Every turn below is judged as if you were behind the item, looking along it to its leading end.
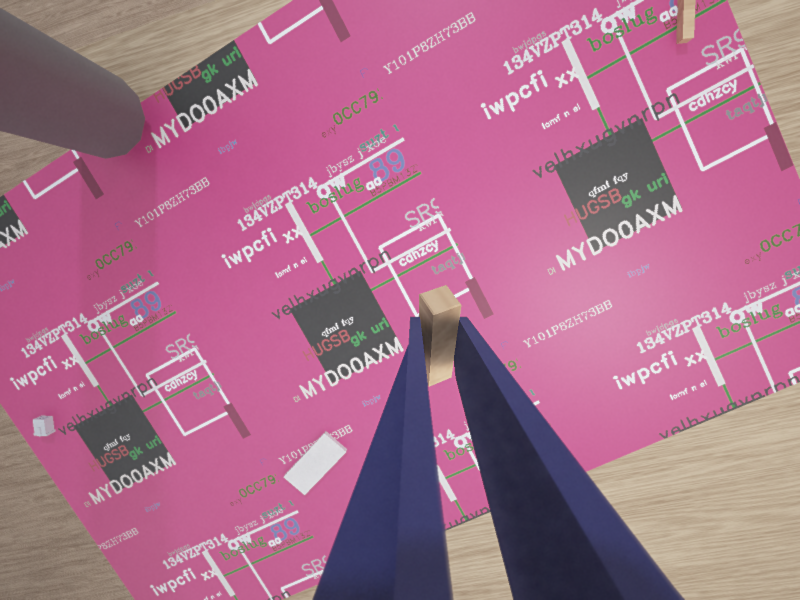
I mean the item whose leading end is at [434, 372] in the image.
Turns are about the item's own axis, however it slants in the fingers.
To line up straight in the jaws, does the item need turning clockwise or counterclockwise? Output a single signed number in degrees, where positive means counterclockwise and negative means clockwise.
-25
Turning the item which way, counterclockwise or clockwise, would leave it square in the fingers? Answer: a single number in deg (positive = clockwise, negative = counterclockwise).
25
